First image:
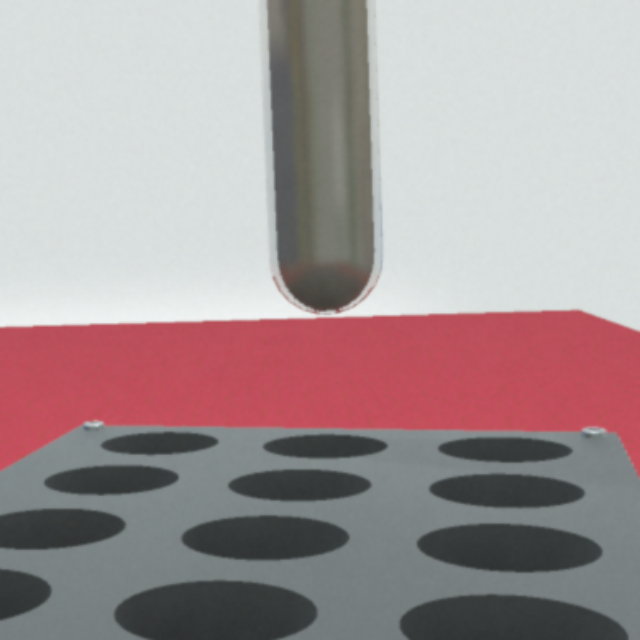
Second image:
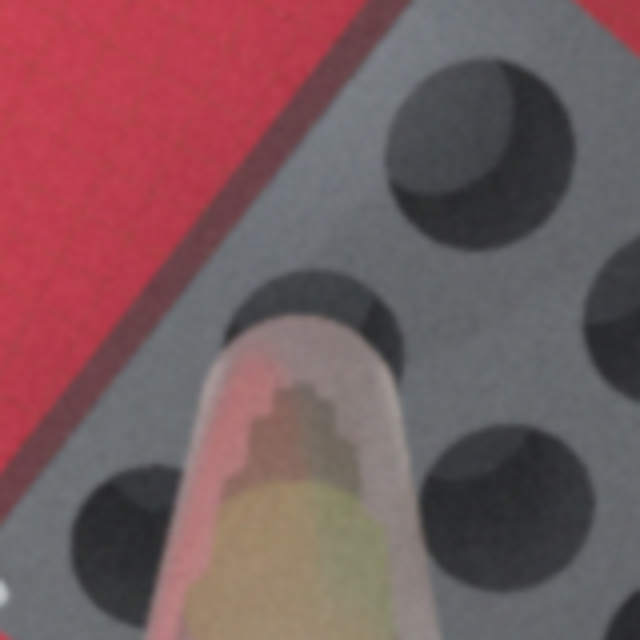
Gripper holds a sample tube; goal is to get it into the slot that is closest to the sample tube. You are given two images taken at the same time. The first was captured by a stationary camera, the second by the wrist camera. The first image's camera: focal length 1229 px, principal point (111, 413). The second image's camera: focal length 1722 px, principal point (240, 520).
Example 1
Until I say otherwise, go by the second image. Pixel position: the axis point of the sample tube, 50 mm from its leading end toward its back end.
(296, 507)
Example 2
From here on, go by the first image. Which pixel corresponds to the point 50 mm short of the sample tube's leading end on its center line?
(319, 90)
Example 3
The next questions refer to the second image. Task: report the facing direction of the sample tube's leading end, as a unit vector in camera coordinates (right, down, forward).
[0.04, -0.33, 0.94]
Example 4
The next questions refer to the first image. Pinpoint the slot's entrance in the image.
(324, 445)
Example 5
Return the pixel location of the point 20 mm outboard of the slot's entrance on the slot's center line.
(323, 359)
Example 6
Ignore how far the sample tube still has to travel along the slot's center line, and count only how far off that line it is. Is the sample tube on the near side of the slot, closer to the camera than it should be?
No
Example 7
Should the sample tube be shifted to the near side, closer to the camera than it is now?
Yes
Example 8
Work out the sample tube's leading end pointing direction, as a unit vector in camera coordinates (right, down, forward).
[0.06, 0.99, 0.13]
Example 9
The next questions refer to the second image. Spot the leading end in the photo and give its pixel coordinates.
(300, 390)
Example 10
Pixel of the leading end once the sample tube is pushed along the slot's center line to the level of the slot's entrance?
(293, 341)
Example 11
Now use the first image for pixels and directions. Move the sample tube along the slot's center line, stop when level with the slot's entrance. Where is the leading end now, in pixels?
(329, 442)
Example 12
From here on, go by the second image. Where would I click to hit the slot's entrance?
(313, 360)
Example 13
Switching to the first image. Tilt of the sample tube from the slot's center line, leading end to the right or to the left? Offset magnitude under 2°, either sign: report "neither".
neither
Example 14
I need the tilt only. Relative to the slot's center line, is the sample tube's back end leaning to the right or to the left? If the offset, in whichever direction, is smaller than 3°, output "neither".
neither
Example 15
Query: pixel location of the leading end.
(327, 314)
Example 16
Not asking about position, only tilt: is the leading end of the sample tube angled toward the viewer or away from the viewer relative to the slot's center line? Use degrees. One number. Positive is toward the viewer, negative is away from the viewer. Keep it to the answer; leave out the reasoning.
2.0
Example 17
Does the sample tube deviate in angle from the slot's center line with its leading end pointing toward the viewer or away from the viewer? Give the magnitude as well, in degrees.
toward, 2.0°
